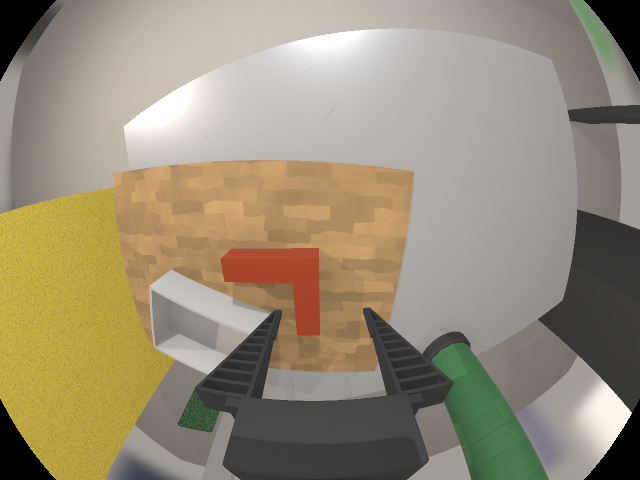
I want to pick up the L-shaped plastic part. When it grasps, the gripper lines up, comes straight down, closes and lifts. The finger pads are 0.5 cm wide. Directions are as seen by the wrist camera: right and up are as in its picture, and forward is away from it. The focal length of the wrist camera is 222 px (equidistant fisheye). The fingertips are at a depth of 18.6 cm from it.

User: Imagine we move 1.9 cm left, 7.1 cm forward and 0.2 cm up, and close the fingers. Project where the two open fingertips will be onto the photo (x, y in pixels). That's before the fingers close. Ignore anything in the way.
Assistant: (276, 291) and (336, 290)

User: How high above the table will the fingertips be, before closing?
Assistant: 1.2 cm

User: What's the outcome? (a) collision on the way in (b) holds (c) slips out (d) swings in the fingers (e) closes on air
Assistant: b
